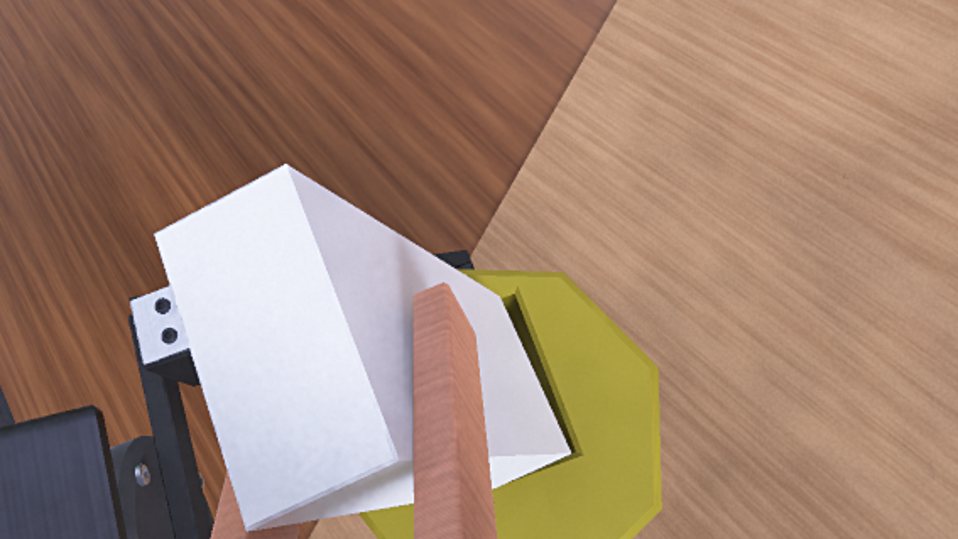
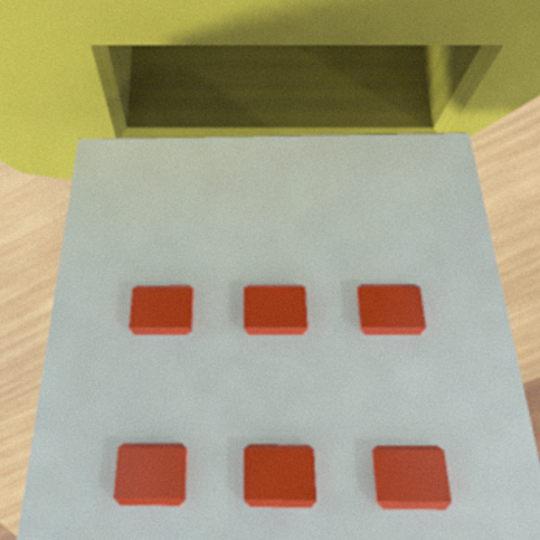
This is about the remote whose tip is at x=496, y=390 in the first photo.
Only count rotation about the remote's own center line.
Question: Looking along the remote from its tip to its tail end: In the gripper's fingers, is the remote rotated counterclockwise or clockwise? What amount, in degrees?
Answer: 3.6 degrees clockwise
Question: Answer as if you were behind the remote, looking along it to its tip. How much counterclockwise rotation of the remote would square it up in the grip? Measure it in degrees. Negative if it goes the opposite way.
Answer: -3.6
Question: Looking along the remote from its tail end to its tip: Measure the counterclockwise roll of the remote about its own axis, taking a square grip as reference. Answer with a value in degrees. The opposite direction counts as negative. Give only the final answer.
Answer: 3.6
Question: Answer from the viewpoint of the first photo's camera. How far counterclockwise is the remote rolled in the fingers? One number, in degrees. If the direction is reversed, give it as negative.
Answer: 3.6
